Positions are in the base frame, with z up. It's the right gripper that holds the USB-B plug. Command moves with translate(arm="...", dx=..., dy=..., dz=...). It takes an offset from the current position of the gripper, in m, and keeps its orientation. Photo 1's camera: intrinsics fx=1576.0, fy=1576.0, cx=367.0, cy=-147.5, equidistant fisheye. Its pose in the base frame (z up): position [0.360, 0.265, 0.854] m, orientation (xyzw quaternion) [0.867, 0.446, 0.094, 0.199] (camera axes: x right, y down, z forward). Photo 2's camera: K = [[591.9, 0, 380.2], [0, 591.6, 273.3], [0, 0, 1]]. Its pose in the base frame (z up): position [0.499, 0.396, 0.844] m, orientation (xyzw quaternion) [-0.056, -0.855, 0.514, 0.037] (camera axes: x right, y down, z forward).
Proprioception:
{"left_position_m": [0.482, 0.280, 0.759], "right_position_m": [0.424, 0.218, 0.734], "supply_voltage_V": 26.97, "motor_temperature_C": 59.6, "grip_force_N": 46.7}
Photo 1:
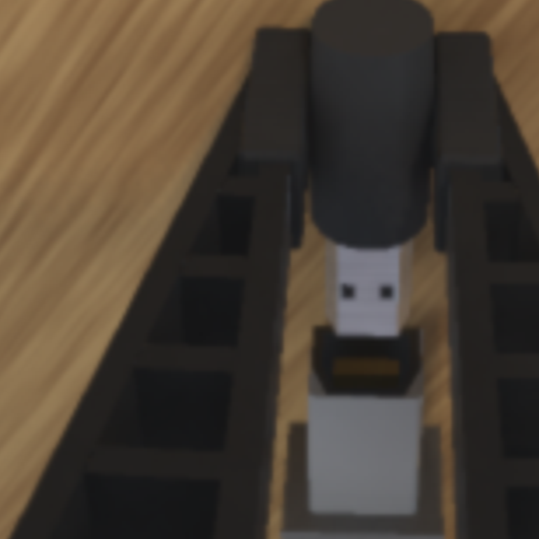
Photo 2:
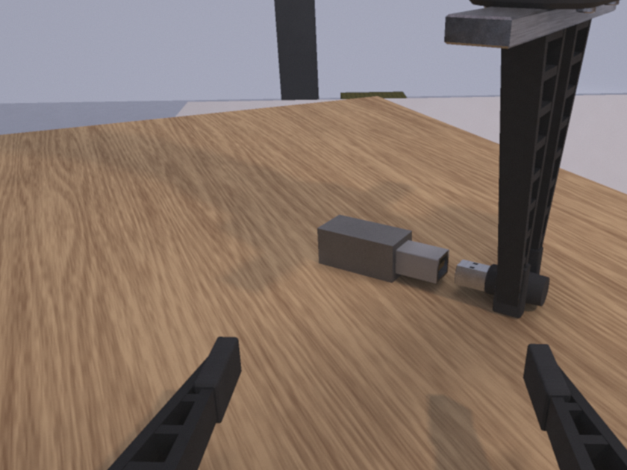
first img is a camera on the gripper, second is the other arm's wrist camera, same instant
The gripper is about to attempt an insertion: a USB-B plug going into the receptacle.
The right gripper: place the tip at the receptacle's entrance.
translate(arm="right", dx=0.005, dy=-0.004, dz=0.000)
